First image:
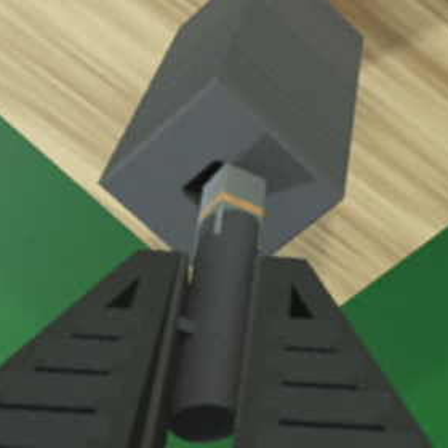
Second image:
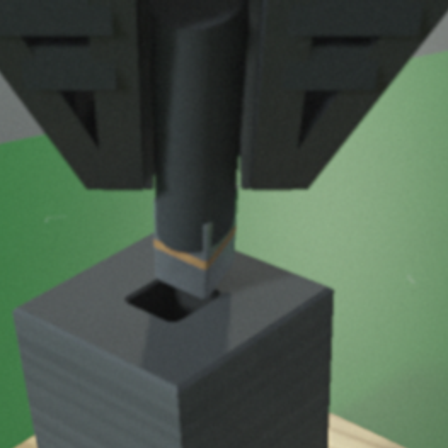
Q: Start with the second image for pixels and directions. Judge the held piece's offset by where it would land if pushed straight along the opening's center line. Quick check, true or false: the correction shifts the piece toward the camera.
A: True
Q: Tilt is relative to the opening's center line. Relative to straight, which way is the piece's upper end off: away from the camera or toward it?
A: Its upper end is off toward the camera.
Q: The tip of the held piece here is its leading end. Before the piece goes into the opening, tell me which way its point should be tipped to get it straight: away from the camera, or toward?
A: Toward
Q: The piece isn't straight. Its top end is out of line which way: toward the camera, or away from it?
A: toward
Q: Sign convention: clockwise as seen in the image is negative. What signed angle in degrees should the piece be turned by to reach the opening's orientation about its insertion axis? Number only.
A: -12
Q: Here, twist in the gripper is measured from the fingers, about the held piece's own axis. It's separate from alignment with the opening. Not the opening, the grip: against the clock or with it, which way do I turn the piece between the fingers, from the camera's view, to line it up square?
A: against
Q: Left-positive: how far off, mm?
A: -2.1 mm
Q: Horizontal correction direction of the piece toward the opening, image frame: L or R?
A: L
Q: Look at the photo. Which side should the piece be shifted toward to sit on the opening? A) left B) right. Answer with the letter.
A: A
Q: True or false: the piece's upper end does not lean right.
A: false
